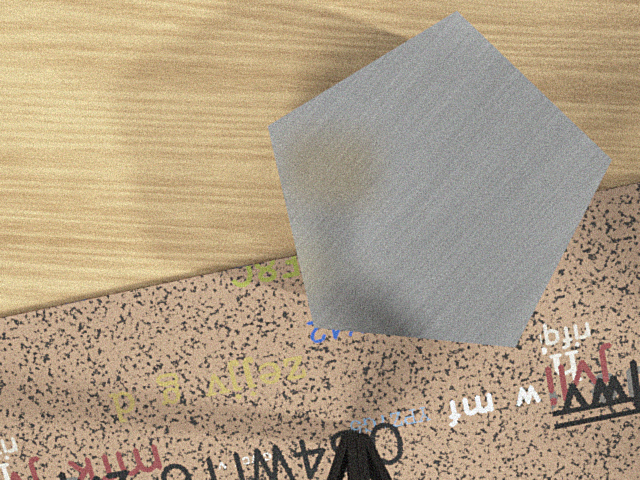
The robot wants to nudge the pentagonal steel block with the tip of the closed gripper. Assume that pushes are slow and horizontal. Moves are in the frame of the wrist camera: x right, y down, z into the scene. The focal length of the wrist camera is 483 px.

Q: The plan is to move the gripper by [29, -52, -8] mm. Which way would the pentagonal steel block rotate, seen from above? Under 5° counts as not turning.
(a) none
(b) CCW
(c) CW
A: b

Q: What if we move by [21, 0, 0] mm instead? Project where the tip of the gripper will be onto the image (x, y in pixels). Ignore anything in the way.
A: [423, 443]
